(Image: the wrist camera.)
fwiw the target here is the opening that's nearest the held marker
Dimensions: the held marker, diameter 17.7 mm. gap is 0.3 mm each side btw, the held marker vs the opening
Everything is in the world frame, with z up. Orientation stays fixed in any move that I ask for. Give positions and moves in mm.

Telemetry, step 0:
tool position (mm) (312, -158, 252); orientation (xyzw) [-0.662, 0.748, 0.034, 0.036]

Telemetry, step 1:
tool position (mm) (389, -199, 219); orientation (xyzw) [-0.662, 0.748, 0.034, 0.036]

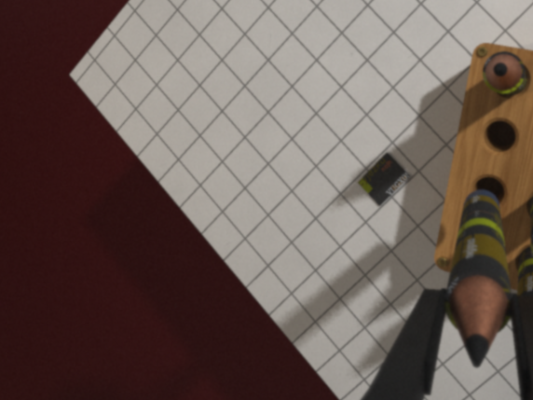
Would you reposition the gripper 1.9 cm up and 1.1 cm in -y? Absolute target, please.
(389, -210, 238)
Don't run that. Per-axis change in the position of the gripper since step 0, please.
(77, -41, -33)
